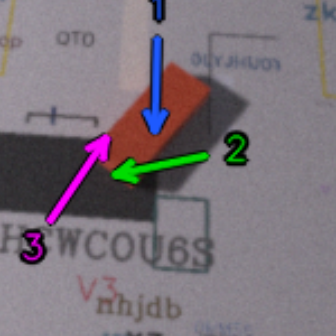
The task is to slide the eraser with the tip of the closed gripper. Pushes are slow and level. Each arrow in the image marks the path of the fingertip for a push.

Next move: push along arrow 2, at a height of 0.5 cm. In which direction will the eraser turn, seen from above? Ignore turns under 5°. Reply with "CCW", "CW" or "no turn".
CW
